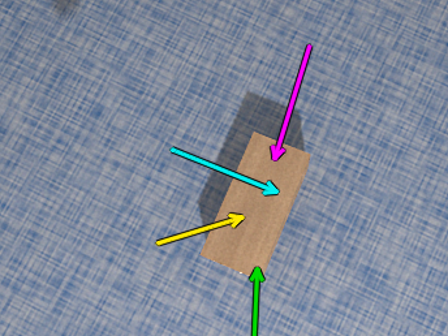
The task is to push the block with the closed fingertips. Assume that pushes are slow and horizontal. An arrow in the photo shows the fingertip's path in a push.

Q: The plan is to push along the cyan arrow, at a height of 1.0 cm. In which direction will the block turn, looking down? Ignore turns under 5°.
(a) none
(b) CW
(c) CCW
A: b
